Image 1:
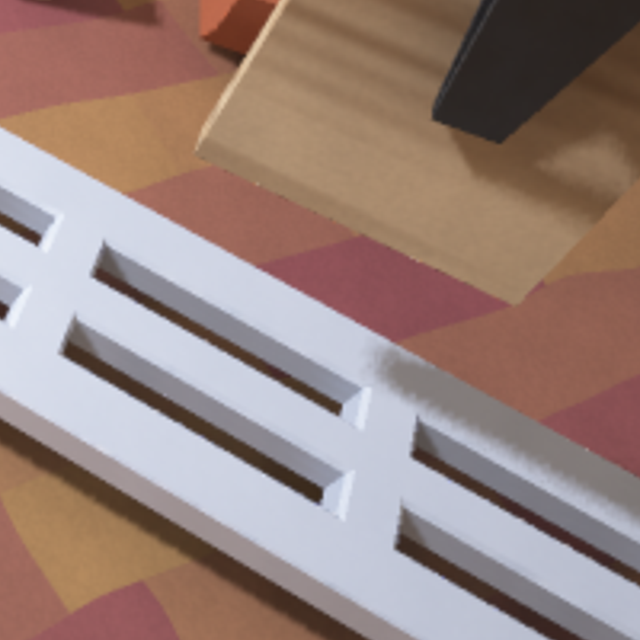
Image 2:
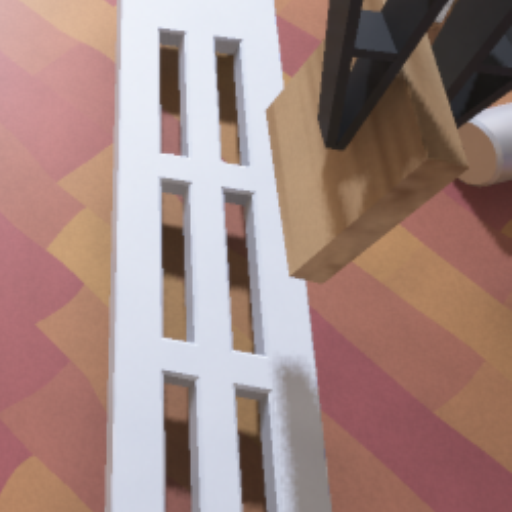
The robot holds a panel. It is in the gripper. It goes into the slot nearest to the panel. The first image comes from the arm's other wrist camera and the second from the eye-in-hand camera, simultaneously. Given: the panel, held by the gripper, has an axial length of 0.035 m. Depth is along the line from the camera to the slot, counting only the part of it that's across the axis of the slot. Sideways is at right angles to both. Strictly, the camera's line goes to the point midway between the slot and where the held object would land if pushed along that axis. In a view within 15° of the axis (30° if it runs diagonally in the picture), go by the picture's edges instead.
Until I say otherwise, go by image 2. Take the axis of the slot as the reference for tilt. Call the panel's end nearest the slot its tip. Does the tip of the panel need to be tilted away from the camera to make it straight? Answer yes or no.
yes
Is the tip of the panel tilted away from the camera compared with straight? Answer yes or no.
no
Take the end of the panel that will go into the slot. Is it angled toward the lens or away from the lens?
Toward the lens
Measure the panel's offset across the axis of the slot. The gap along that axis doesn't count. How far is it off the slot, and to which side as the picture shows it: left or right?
2.7 mm to the left
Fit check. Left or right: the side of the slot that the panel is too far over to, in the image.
Left
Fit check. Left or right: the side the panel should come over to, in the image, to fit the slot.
Right
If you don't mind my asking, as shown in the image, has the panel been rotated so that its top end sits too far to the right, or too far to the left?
Its top end sits 2.2° too far to the right.
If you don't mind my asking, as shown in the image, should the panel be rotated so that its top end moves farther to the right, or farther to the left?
Its top end should move 2.2° farther to the left.
